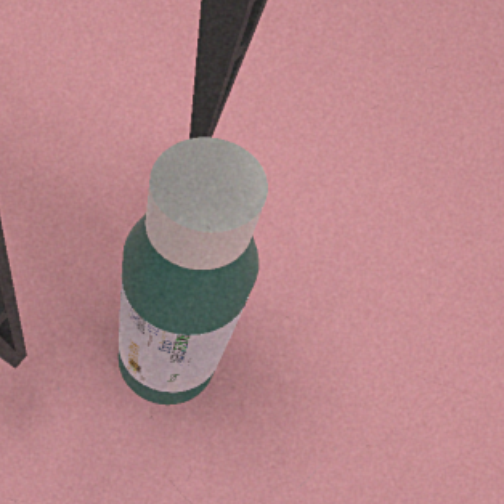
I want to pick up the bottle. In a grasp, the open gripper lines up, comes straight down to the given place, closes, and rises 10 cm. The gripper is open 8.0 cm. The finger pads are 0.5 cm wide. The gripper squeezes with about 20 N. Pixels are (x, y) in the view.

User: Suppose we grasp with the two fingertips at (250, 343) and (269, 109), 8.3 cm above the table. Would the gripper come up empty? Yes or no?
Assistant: Yes
